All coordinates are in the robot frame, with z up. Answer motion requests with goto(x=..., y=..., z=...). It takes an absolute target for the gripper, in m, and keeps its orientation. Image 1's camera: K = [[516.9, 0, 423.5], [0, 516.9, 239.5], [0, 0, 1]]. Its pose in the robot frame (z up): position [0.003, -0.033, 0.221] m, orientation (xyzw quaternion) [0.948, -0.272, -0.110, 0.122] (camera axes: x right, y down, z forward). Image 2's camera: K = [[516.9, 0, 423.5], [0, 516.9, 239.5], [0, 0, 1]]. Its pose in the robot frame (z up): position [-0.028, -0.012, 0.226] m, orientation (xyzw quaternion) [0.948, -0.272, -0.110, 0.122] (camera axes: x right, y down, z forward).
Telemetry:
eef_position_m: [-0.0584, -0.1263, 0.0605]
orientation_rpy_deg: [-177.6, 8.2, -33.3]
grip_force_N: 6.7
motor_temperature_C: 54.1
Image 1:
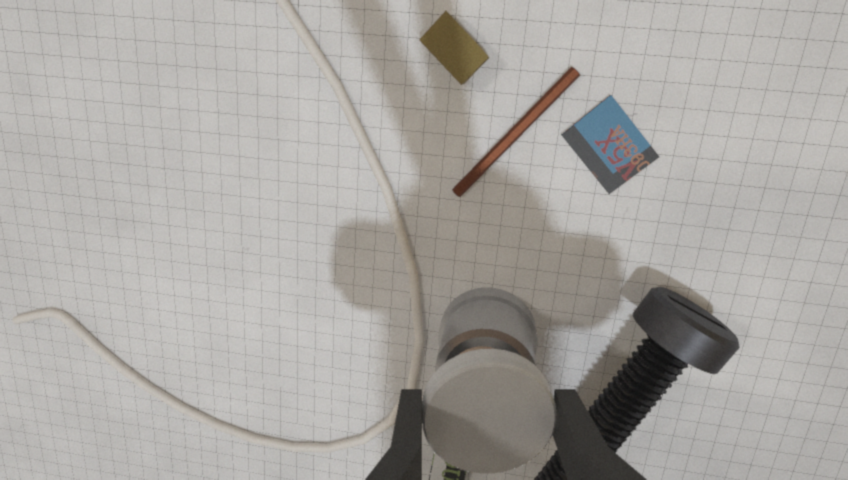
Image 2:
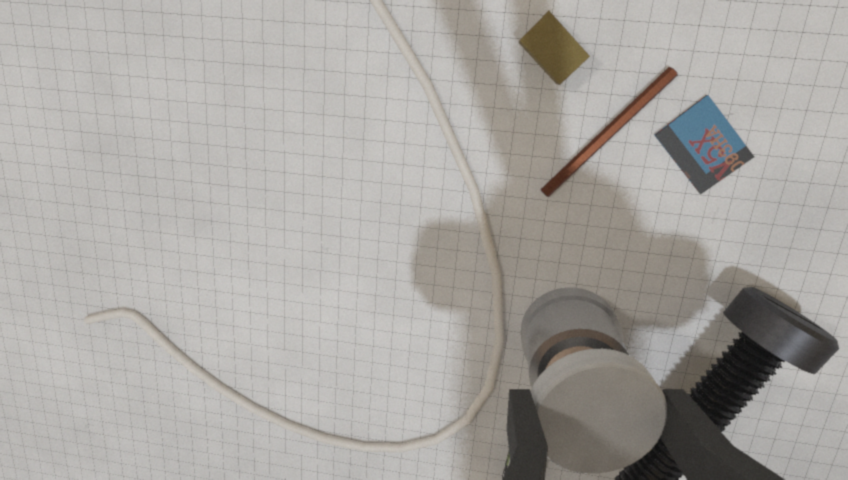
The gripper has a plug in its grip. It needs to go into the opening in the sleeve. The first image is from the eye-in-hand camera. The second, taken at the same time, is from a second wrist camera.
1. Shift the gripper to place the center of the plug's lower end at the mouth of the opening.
goto(x=-0.0576, y=-0.1280, z=0.0584)
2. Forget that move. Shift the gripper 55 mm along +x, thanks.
goto(x=-0.0034, y=-0.1263, z=0.0605)
